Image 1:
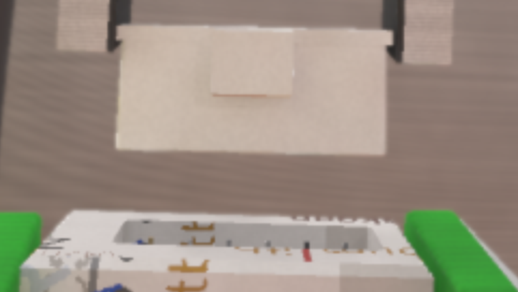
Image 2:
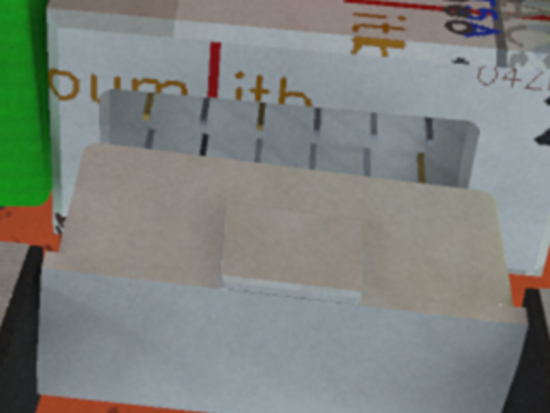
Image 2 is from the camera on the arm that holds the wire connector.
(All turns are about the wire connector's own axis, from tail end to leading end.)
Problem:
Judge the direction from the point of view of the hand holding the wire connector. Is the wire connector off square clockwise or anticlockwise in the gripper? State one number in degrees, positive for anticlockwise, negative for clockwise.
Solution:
-4

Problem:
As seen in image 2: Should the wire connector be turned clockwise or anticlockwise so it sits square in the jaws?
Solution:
anticlockwise
